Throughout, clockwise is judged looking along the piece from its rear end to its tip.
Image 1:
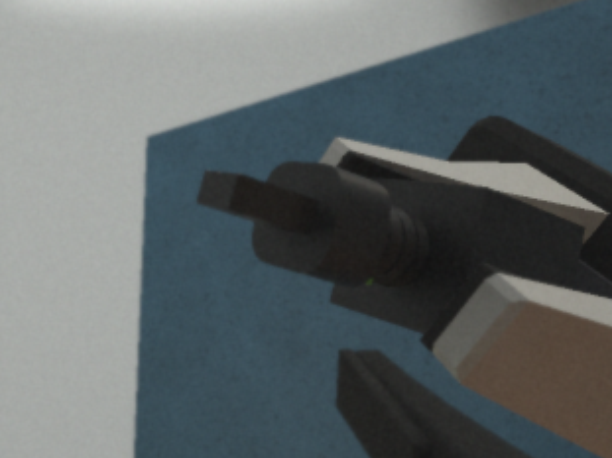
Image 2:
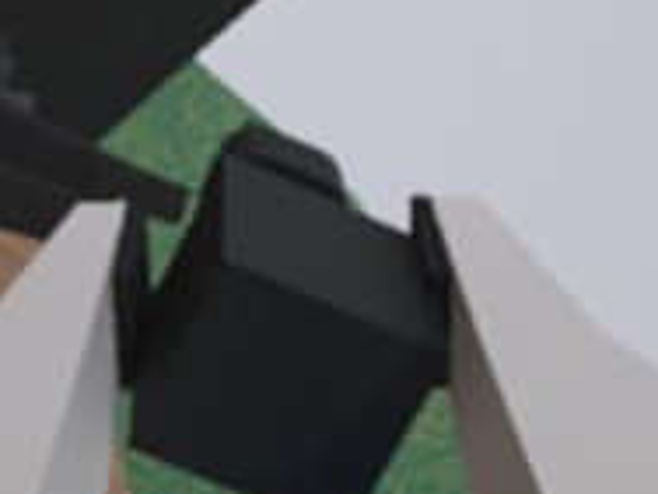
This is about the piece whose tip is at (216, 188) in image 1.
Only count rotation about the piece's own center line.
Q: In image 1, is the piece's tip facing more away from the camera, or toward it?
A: Toward
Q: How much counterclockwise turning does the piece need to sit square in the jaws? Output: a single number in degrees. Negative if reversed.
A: 27
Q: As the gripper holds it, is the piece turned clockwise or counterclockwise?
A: Clockwise
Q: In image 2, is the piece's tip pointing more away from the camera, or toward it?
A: Away
